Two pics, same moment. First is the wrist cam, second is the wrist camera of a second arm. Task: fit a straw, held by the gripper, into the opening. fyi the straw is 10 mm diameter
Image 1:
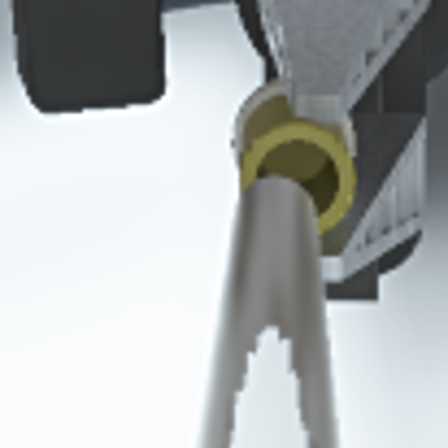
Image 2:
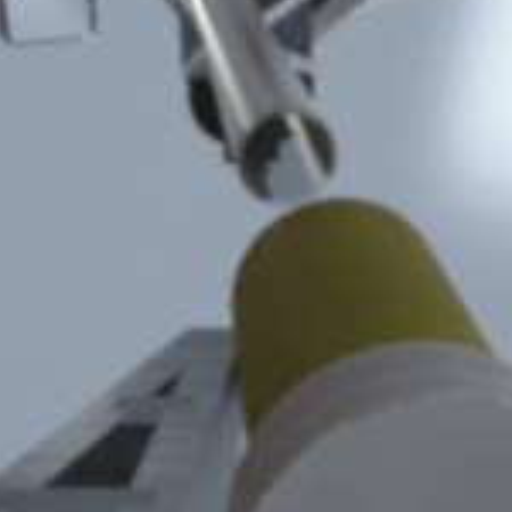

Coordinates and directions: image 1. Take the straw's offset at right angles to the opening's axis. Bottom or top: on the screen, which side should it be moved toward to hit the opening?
bottom
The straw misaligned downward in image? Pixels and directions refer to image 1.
No
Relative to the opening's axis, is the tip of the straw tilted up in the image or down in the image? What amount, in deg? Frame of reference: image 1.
down, 1 degree
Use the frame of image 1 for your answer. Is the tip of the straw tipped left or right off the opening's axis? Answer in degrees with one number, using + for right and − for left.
+1
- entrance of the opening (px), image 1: (297, 181)
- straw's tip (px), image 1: (274, 218)
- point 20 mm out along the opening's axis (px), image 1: (300, 211)
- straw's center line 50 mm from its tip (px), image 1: (271, 323)
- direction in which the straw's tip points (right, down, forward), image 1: [-0.01, -0.24, 0.97]
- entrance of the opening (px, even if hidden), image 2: (337, 297)
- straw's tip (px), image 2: (286, 157)
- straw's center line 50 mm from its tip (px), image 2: (246, 59)
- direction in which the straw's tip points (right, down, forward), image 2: [0.18, 0.25, -0.95]
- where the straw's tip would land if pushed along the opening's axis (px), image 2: (319, 257)
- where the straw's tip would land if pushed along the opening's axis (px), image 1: (272, 172)
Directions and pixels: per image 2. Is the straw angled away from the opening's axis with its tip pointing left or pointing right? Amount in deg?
right, 1 degree
